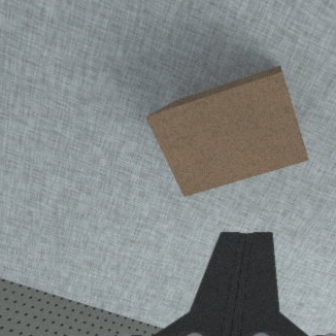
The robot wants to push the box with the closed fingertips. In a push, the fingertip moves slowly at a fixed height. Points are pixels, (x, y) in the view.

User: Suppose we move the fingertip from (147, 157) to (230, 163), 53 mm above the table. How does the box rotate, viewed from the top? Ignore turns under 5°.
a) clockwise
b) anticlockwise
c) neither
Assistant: b
